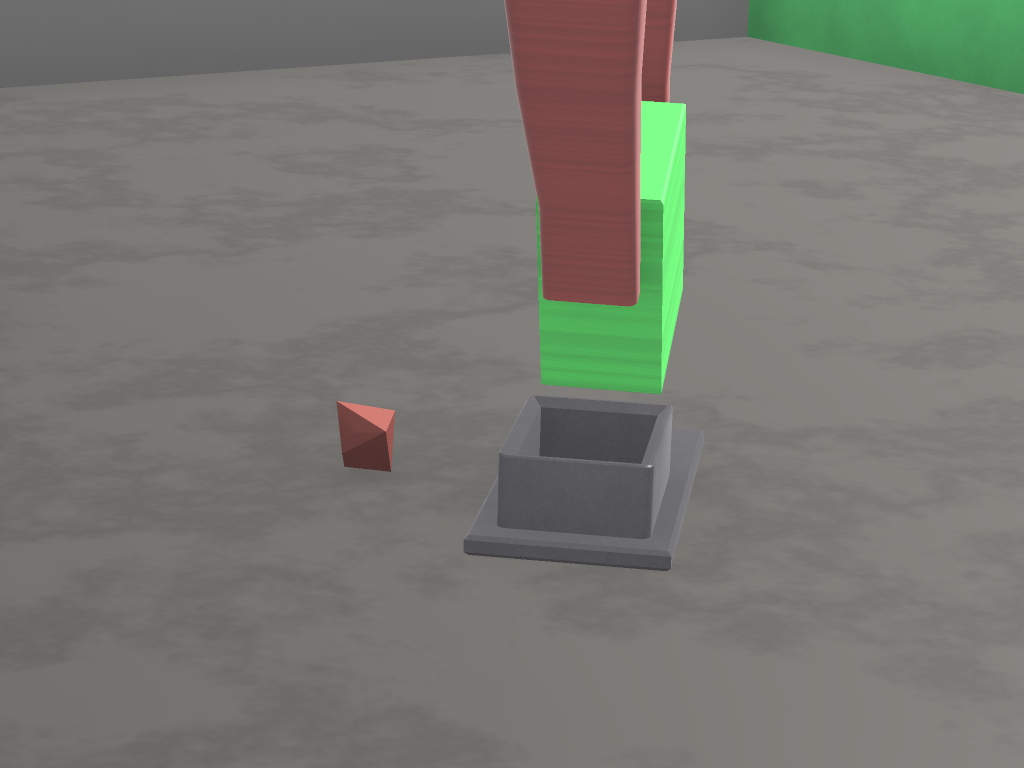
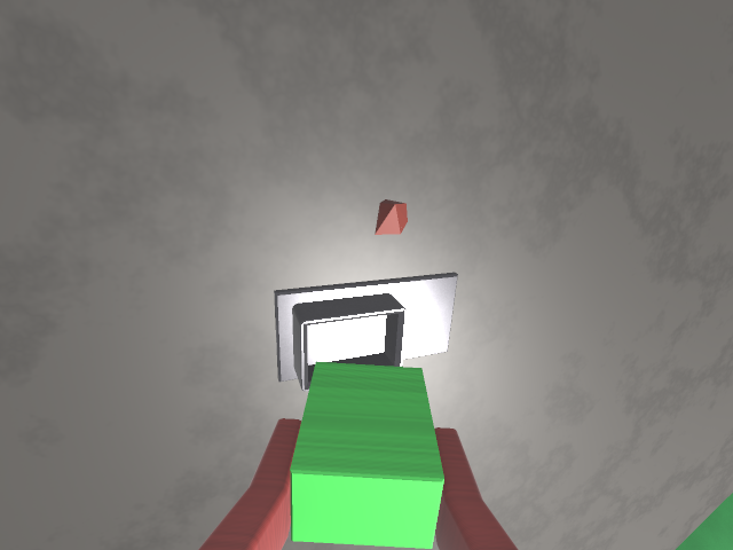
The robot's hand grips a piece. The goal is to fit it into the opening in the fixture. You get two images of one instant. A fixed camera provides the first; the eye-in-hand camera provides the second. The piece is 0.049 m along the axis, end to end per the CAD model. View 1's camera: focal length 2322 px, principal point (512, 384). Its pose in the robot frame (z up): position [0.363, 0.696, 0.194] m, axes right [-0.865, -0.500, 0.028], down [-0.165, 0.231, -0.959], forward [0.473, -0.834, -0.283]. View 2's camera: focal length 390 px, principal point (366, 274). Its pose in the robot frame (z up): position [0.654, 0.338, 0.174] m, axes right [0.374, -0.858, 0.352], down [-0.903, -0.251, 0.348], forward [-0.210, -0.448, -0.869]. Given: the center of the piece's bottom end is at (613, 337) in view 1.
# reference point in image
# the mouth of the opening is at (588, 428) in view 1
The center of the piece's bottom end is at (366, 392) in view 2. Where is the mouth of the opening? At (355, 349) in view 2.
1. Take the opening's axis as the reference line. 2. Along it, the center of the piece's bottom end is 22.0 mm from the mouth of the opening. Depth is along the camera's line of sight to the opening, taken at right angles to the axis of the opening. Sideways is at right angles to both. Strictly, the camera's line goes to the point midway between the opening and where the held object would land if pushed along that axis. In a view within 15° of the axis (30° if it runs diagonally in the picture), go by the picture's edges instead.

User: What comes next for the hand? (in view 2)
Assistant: Swing the piece's rear end 19 degrees to the right and 10 degrees away from the viewer, pivoting on its leading end. Shift the piece 4.9 mm to the right and 3.2 mm toward the viewer. Then slide it straight in.
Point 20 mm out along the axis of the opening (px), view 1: (591, 341)
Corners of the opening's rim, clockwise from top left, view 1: (541, 398), (658, 407), (639, 460), (514, 451)
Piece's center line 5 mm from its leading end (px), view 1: (613, 318)
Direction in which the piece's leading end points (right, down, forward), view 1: [0.03, 0.79, 0.61]
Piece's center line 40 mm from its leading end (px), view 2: (364, 484)
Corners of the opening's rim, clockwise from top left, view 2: (308, 327), (400, 315), (396, 368), (309, 385)
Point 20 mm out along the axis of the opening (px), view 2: (372, 377)
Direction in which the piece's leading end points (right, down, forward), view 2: [0.01, -0.36, 0.93]
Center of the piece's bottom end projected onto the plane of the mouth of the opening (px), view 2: (348, 361)
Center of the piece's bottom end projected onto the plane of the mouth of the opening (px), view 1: (609, 434)
